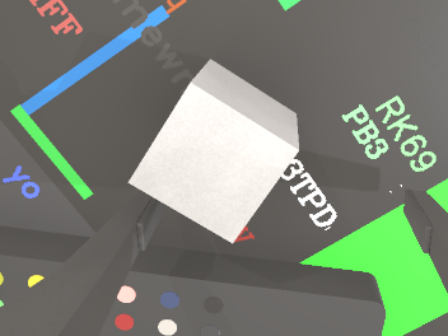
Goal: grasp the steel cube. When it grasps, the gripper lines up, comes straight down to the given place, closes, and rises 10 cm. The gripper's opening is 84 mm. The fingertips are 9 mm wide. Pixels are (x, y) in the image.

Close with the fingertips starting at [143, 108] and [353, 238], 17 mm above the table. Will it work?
Yes.
